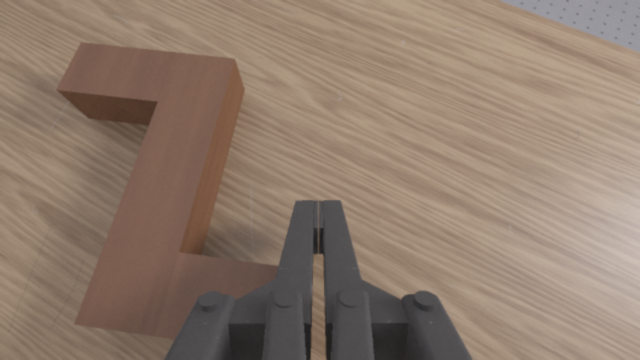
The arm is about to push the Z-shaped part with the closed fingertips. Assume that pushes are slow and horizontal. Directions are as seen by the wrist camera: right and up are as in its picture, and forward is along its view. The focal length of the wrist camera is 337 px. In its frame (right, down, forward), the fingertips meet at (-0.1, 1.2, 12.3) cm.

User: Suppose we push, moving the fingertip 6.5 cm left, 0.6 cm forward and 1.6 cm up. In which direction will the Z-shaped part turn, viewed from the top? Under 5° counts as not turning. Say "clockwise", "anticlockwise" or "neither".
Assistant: neither

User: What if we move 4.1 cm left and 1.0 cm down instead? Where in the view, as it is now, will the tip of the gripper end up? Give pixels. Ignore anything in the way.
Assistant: (204, 238)

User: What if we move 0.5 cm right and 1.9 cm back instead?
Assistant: (334, 218)
